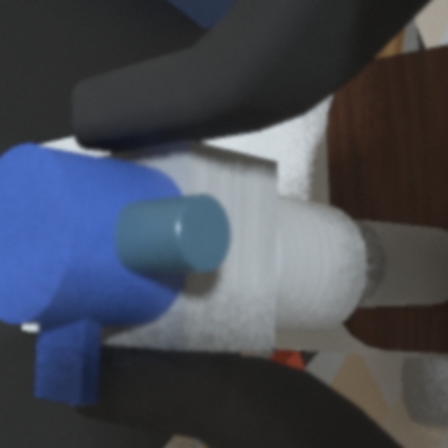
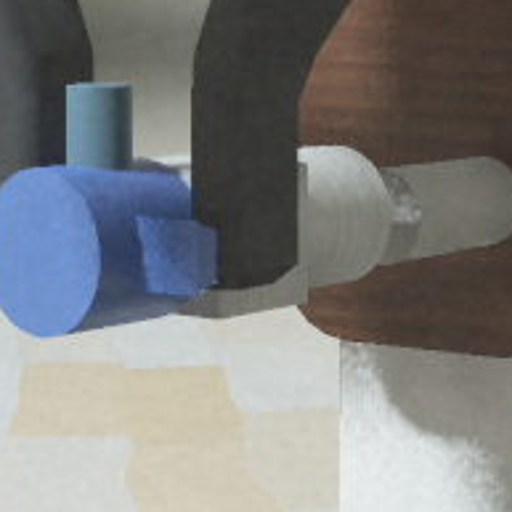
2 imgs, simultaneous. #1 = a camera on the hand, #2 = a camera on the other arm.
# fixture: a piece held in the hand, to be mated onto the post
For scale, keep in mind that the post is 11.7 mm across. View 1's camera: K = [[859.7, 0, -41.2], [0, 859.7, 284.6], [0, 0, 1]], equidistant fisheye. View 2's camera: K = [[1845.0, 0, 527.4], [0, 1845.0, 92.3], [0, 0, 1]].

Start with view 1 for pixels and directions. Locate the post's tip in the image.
[350, 263]
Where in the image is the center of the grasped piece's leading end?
[315, 268]
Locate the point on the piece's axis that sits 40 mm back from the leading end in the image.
[63, 238]
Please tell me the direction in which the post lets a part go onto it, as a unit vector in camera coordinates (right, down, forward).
[0.87, 0.00, 0.50]
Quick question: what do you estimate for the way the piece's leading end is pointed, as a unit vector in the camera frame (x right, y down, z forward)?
[0.86, 0.06, 0.50]
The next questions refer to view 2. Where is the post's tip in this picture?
[381, 217]
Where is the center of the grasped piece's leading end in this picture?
[338, 213]
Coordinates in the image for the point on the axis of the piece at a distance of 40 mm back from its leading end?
[80, 247]
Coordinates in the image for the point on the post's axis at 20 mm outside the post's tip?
[279, 233]
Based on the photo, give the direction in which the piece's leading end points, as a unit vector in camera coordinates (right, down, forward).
[0.56, -0.03, 0.83]
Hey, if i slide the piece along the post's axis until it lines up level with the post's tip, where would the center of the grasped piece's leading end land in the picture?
[387, 206]
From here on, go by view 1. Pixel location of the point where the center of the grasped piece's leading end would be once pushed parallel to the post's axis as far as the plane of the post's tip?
[358, 269]
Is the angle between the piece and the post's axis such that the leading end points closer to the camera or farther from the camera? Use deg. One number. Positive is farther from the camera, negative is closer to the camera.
0.0
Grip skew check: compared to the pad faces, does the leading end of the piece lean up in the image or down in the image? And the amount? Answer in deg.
Down, 3.4 degrees
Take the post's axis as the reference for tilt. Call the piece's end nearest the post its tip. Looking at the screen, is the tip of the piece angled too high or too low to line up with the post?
Too low
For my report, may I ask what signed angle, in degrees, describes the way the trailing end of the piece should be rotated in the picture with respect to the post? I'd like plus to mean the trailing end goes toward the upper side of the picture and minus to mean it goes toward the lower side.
-3.4°
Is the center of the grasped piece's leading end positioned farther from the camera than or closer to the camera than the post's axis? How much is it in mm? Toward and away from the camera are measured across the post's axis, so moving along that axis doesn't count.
Closer, 1.4 mm
